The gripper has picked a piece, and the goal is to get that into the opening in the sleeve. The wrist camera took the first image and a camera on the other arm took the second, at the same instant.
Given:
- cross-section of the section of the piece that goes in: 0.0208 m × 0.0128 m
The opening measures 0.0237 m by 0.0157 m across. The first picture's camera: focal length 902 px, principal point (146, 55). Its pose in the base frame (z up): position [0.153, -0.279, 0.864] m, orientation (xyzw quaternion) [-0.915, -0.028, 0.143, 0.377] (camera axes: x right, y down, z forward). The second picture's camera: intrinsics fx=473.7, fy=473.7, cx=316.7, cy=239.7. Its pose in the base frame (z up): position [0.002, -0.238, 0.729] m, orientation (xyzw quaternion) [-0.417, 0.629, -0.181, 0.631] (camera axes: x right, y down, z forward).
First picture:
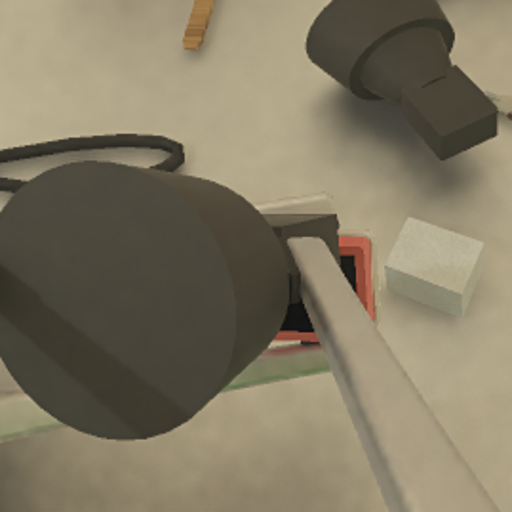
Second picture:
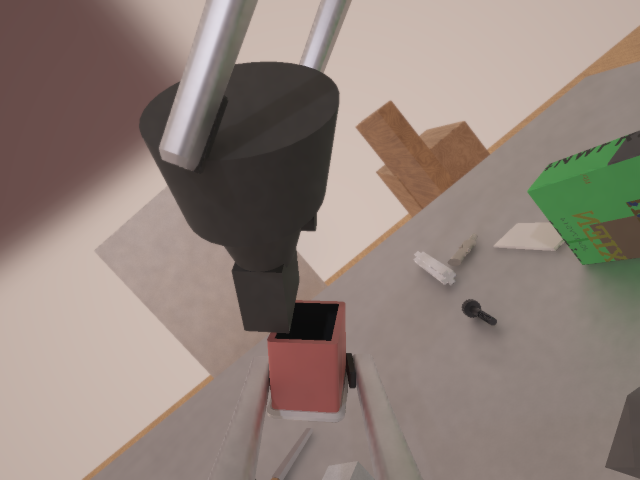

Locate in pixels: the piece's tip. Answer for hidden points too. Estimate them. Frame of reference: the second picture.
(273, 306)

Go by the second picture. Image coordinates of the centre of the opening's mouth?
(309, 319)

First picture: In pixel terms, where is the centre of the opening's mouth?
(299, 293)

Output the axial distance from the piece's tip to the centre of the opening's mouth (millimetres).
4 mm

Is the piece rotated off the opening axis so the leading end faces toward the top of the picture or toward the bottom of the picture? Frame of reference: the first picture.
Up

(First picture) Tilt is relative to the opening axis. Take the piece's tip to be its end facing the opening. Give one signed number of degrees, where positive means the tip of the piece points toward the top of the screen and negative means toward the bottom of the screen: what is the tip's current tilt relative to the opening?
2

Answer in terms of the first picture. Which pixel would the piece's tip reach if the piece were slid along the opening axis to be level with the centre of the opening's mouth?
(298, 242)

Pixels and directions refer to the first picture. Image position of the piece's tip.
(295, 244)

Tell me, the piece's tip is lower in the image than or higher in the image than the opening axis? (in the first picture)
Higher

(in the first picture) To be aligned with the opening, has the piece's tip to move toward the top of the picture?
No

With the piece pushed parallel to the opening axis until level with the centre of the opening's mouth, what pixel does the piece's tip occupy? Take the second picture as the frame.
(274, 318)

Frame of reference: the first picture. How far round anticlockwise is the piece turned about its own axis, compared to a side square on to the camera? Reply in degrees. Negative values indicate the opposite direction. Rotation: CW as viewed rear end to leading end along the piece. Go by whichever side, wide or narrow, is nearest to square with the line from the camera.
-14

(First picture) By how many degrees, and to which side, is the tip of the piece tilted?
21° to the right

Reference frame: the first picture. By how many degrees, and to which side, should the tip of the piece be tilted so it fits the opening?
21° to the left

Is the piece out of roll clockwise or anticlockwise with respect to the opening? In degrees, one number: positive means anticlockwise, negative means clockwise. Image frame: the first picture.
1

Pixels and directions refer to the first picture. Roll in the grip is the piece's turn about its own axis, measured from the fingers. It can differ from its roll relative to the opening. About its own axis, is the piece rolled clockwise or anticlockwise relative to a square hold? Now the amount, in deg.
Anticlockwise, 1°

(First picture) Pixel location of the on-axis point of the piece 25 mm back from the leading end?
(230, 261)

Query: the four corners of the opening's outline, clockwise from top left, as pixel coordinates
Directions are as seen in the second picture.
(290, 302), (339, 303), (331, 340), (274, 338)

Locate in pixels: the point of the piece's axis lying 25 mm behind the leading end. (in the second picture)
(263, 240)

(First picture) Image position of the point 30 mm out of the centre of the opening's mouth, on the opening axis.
(278, 319)
